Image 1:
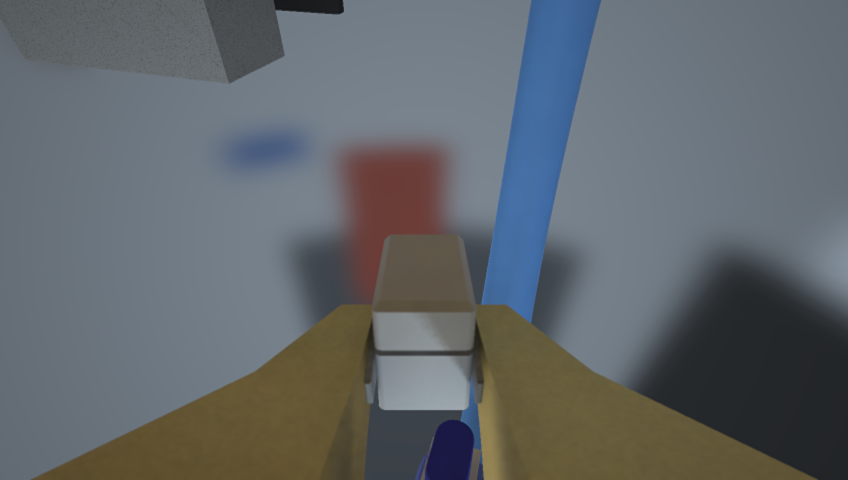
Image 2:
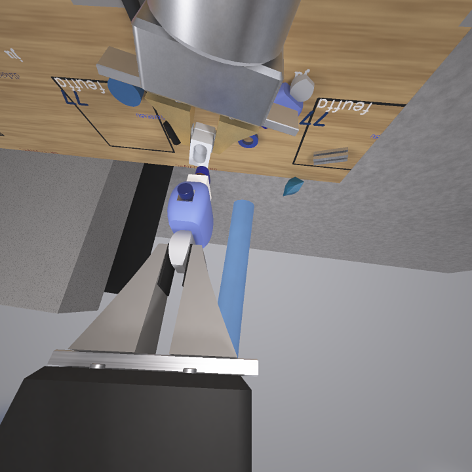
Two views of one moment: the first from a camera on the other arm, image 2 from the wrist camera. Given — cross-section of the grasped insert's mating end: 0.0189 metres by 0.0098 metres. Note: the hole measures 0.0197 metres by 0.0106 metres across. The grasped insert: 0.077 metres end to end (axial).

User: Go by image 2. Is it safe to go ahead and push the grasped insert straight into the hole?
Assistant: No. Swing the grasped insert's back end 2° to the right, pivoting on its tip. Twist it 16° clockwise, as seen from its back end. Shift the grasped insert 6.3 mm to the left and 4.6 mm away from the viewer. Then push it straight in.
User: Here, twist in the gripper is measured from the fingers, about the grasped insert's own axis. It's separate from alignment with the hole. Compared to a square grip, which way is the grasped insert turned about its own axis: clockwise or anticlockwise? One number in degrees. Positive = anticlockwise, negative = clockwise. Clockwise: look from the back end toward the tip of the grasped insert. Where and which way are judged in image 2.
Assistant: 0
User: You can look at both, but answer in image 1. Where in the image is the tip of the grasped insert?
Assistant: (451, 451)
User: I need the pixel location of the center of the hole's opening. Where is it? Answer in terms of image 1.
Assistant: (424, 358)
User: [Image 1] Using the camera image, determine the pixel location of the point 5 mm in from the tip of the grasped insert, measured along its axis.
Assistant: (449, 465)
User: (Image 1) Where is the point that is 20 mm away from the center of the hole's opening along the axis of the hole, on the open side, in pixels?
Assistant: (424, 420)
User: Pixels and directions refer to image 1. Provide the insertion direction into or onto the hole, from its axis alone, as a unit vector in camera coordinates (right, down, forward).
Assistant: [0.00, -0.89, -0.47]
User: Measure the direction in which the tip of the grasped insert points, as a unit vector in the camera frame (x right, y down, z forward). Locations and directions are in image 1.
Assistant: [0.04, -0.89, -0.45]
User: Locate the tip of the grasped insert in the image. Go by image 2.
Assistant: (203, 175)
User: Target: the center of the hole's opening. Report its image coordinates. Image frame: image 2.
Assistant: (199, 155)
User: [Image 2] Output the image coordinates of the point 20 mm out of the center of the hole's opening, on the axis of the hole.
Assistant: (195, 172)
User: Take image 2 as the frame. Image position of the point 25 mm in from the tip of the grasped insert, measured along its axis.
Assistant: (197, 199)
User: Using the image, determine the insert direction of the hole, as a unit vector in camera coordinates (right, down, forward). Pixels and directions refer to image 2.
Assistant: [0.07, -0.87, 0.48]
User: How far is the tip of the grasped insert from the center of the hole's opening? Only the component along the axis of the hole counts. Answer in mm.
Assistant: 25.3 mm
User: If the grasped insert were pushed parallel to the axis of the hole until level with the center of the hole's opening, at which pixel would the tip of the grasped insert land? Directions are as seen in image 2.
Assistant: (208, 152)
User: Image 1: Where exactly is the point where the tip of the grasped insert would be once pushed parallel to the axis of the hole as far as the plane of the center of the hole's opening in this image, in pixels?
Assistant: (455, 374)
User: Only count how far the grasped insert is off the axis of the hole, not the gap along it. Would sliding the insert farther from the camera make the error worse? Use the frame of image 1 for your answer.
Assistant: No
